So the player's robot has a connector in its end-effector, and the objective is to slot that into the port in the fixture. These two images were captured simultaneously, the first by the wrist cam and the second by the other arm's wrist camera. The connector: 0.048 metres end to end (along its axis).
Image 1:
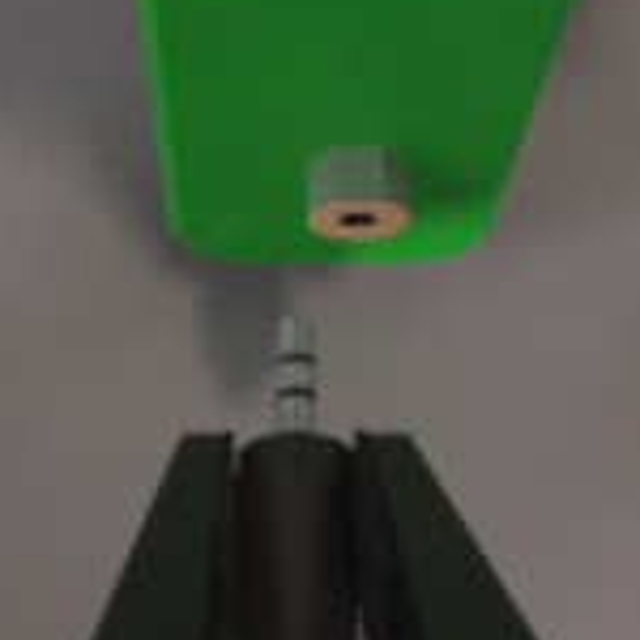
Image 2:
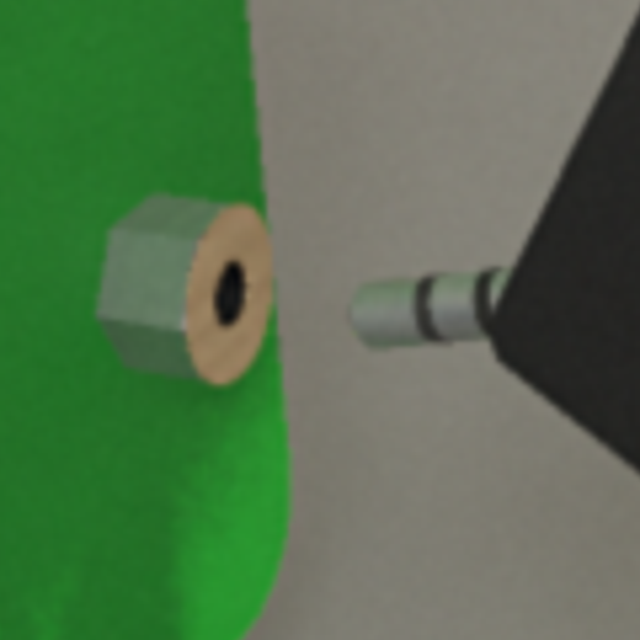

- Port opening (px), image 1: (357, 219)
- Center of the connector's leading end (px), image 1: (295, 322)
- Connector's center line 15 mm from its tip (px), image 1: (296, 469)
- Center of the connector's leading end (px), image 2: (362, 316)
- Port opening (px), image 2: (230, 294)
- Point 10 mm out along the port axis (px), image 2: (393, 320)
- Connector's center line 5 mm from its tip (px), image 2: (445, 308)
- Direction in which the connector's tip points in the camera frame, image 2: [-0.80, 0.16, 0.58]
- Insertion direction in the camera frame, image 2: [-0.85, -0.07, 0.52]
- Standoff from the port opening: 11.4 mm
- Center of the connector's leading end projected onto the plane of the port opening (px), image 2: (170, 286)
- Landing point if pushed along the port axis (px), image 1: (294, 206)
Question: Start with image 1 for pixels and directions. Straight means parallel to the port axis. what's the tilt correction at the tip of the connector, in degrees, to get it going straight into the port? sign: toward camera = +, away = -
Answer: +14°
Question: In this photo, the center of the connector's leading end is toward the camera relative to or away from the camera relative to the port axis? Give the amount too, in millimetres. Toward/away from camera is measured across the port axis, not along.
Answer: 3.5 mm toward
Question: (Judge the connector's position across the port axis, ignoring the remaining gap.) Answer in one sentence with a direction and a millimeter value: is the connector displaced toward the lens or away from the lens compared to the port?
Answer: It is displaced 3.5 mm toward the lens.
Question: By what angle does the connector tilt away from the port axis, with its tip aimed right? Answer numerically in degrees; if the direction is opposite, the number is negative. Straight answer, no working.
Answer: 0
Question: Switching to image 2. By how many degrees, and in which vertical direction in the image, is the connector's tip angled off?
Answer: 12° down
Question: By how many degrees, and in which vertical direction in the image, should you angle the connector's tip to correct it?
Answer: 12° up
